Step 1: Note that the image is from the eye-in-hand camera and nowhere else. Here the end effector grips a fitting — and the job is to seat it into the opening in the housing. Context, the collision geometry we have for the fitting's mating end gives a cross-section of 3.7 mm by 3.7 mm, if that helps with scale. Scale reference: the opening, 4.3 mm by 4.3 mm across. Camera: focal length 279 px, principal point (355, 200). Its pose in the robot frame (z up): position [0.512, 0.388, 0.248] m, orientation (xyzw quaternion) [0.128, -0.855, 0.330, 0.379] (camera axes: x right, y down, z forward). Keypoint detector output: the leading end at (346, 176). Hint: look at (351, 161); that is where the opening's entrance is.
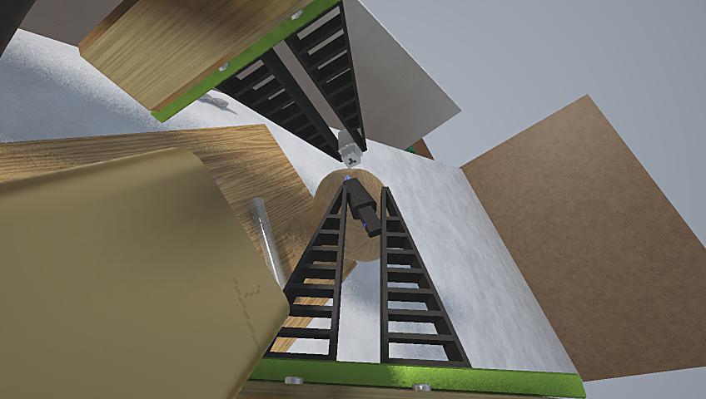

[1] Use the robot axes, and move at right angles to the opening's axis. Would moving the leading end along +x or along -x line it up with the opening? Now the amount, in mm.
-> 2 mm -x

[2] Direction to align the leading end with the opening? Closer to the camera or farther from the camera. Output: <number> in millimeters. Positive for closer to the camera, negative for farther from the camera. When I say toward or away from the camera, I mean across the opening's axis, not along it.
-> 0

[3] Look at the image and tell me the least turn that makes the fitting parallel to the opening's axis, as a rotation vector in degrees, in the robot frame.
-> [-14, 0, -10]

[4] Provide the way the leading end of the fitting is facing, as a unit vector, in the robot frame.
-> [0.17, -0.95, -0.28]

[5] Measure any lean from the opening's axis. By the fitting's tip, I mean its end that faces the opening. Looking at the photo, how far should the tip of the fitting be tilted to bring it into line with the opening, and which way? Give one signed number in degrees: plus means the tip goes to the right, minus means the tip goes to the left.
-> 17°

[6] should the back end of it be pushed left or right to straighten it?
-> left

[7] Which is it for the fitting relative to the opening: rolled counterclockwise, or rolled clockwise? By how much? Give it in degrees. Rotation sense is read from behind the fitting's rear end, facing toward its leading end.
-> Can't tell exactly from this view: somewhere between 51° clockwise and 9° clockwise. A closer look or another angle would help.

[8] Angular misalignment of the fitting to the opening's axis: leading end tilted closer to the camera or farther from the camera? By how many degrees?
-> 2° farther

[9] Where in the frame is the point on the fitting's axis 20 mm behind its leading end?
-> (360, 202)

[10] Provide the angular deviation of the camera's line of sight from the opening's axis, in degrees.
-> 39

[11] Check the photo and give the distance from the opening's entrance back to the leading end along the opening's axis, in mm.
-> 11

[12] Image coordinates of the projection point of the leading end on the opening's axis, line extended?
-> (352, 175)

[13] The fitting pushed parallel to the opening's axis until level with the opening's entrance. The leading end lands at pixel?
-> (345, 162)
